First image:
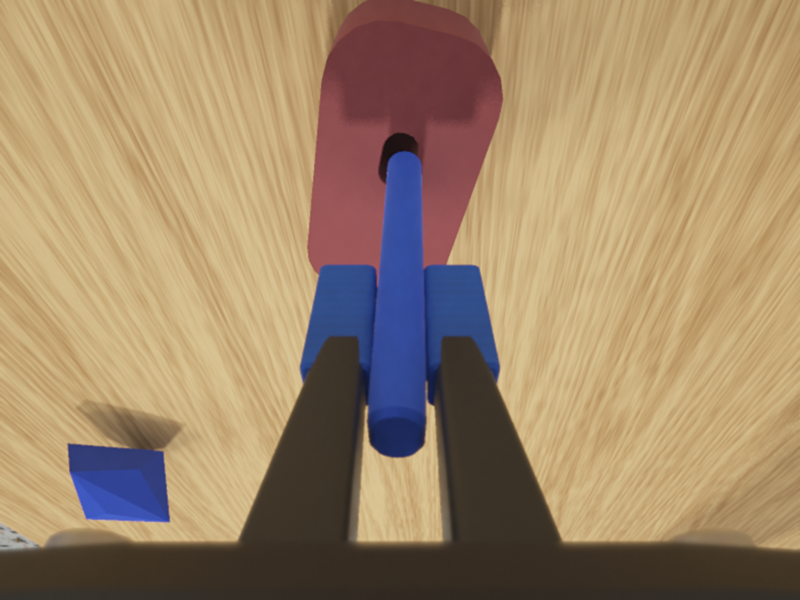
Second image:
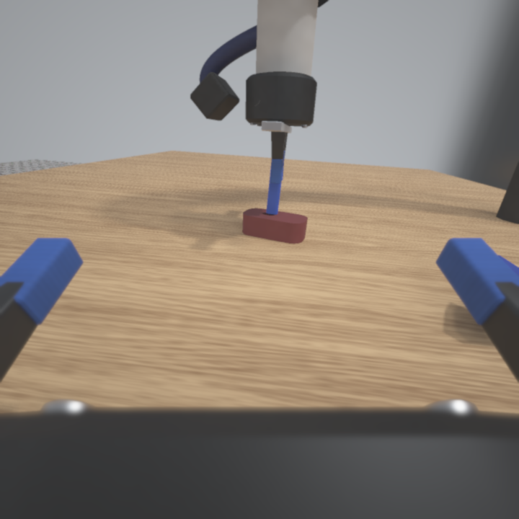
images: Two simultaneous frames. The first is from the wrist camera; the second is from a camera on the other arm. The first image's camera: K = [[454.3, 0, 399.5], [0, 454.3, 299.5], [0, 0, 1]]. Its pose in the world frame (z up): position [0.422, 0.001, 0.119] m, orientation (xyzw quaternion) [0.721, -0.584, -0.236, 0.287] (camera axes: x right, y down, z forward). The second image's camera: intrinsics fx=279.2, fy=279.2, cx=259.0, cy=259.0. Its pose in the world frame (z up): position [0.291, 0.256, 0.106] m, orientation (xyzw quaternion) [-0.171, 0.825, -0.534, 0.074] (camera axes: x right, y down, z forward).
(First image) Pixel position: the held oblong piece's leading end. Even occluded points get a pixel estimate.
(404, 175)
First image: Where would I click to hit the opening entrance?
(398, 161)
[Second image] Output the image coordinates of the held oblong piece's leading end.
(271, 213)
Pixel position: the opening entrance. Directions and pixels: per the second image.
(268, 214)
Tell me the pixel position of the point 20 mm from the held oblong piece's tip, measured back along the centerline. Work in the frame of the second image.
(274, 194)
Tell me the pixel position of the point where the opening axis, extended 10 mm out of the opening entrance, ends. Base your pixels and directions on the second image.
(269, 204)
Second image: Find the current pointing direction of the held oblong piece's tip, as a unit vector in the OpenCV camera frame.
[-0.09, 0.89, 0.44]
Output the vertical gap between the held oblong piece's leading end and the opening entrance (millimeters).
0
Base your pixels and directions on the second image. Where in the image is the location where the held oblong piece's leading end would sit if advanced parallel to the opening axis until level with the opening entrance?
(271, 214)
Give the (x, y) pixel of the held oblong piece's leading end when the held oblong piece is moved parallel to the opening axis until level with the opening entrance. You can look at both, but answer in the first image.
(404, 174)
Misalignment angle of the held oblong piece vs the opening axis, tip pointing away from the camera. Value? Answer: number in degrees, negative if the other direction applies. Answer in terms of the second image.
1
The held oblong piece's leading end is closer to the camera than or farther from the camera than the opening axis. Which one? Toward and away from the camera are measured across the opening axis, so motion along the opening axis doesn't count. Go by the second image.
farther
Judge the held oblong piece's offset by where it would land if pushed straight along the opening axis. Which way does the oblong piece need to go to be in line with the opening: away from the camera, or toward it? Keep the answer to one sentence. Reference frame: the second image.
It needs to go toward the camera.
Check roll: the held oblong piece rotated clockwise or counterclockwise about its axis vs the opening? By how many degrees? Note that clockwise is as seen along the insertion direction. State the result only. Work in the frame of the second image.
12° counterclockwise
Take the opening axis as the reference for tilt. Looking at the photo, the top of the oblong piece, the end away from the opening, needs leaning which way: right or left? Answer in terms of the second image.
left
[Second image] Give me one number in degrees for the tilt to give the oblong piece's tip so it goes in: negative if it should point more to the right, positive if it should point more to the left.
-2°
